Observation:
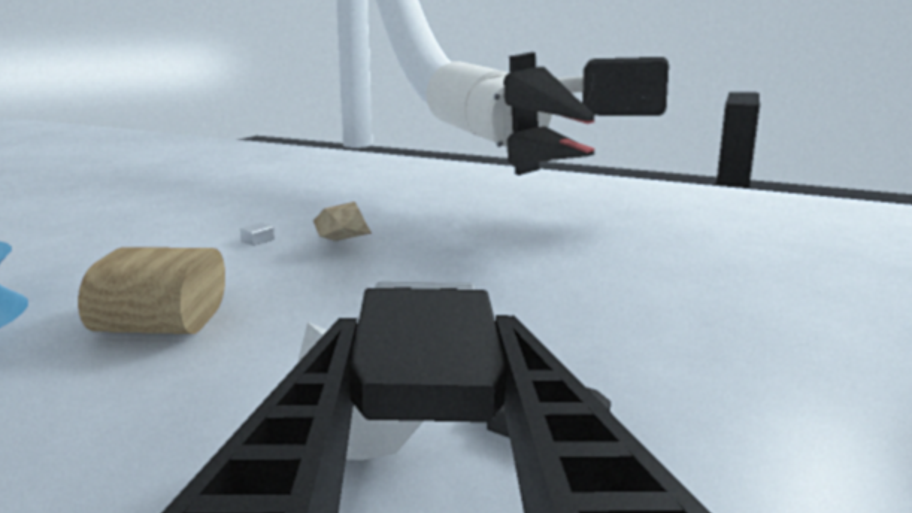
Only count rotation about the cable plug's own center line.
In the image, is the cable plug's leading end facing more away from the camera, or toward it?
Away
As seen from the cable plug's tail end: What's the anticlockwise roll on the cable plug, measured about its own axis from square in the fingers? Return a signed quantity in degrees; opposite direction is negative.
-2
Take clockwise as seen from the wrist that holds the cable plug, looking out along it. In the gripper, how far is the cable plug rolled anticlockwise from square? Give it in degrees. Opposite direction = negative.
-2
